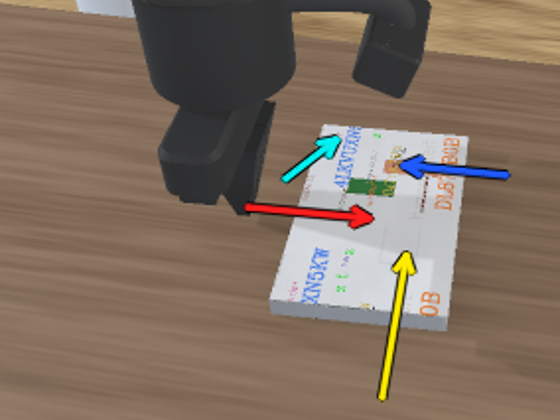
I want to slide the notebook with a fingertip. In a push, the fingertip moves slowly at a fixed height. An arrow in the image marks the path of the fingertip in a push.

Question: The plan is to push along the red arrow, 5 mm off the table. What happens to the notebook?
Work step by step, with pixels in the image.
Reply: The push goes from [247, 207] to [369, 218].
In the image, it goes mostly right.
The center of mass is at [378, 217].
The push's line passes through the center of mass.
Pushing right, through the center of mass, slides it with almost no turn.
Answer: It slides along with almost no turn.
